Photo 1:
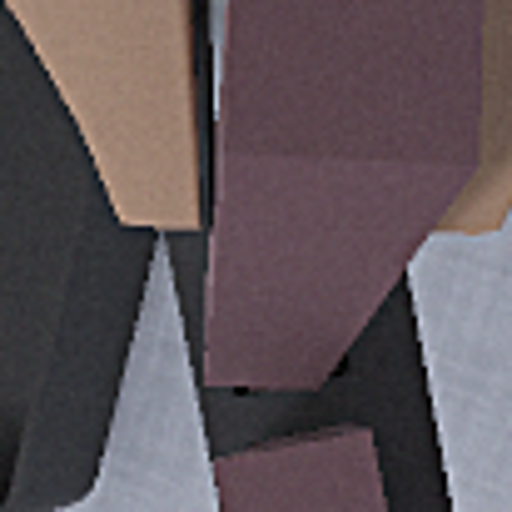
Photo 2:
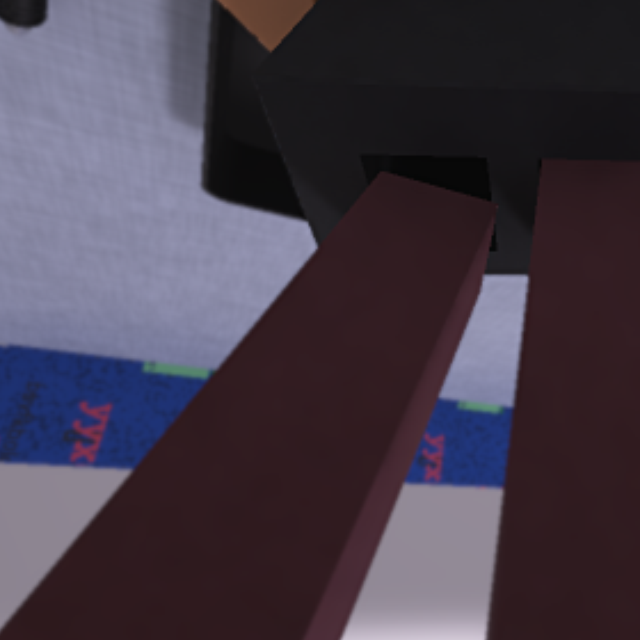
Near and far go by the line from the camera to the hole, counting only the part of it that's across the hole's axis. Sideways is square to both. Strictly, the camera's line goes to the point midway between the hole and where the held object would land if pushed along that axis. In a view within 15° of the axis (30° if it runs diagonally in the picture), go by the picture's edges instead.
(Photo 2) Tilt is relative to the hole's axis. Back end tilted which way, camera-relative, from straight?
Toward the camera.
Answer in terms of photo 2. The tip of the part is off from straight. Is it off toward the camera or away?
away
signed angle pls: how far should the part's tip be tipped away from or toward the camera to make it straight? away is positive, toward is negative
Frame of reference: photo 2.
-5.0°
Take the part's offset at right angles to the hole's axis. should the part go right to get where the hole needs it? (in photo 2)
no
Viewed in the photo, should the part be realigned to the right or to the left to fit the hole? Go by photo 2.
Left
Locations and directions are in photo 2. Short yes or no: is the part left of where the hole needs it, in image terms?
No
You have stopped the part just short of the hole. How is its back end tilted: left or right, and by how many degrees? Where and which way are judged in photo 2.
Left, 7.7°
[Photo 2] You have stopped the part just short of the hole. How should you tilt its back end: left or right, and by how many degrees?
Right, 7.7°
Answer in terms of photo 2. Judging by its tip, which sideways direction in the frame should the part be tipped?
Left
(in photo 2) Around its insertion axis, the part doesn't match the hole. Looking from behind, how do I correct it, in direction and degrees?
Counter-clockwise by 13.3°
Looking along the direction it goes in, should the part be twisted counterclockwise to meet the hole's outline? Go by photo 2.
Yes.
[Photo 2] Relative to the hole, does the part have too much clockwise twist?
Yes.
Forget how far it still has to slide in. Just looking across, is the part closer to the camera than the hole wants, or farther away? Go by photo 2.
farther away
